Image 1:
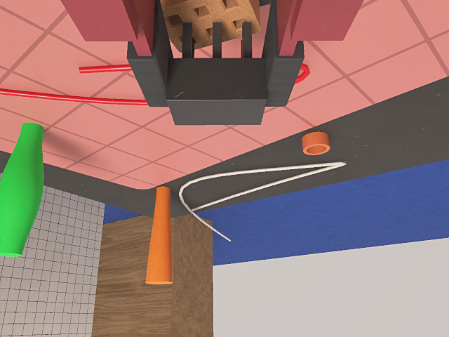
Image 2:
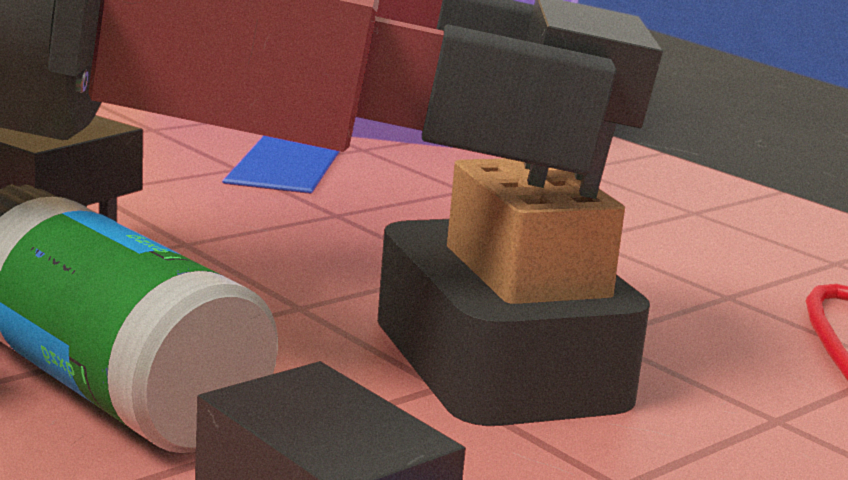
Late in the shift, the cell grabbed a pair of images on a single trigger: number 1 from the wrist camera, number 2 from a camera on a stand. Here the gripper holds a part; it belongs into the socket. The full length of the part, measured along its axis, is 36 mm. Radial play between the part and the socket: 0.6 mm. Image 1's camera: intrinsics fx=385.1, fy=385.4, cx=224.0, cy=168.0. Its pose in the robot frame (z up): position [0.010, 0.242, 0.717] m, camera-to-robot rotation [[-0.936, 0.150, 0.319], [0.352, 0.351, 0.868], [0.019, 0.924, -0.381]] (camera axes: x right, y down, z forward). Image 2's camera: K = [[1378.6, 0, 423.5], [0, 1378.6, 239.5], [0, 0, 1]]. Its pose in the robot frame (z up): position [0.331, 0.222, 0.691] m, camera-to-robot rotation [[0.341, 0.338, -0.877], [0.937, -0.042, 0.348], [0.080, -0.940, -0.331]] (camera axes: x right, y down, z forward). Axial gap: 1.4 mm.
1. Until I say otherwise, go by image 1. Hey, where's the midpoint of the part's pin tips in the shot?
[217, 33]
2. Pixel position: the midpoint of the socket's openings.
[207, 23]
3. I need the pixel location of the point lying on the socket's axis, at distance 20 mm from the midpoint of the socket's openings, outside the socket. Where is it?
[207, 62]
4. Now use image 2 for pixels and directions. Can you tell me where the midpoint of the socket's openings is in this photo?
[537, 182]
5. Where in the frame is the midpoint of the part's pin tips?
[557, 173]
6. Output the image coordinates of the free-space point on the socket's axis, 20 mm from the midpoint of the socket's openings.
[546, 97]
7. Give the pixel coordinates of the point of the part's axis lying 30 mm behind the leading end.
[589, 48]
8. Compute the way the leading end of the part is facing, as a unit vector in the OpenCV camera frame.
[-0.21, 0.92, 0.34]
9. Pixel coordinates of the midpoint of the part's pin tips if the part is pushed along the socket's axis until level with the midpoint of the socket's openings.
[556, 179]
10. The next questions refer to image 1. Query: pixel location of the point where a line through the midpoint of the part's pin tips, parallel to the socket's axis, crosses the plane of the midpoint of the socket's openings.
[217, 31]
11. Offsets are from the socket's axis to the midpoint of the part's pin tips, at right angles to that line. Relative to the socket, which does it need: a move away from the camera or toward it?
toward
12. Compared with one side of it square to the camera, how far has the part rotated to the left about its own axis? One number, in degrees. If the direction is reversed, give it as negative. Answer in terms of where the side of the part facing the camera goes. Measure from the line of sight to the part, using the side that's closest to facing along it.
1
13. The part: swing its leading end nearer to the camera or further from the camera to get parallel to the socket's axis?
further
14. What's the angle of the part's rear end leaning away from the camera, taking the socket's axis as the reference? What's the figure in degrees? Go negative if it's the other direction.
7
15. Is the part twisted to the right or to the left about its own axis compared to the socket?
right
